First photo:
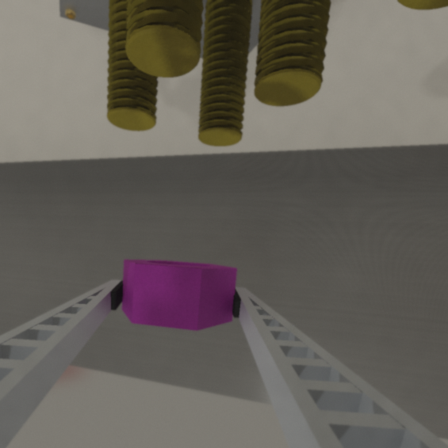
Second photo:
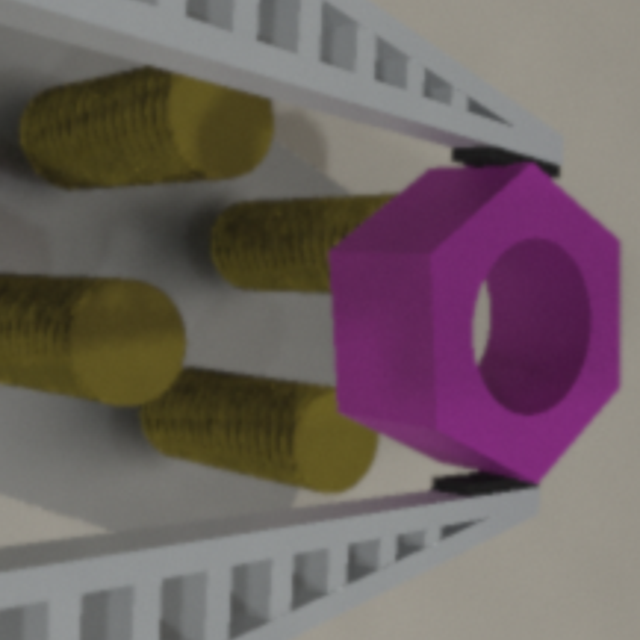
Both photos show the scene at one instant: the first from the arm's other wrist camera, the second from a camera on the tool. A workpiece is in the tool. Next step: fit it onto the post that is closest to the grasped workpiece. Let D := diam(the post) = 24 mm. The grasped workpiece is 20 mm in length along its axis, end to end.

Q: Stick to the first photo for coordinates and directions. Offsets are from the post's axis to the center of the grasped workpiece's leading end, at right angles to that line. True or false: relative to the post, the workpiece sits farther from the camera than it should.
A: True
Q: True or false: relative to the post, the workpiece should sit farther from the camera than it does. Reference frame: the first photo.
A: False
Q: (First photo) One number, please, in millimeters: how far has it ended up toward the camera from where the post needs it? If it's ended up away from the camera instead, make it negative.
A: -12.9 mm
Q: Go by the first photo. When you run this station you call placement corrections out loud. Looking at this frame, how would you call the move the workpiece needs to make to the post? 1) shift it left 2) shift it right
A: 1
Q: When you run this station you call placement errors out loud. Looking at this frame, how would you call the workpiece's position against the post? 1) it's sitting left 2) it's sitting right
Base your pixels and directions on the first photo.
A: 2
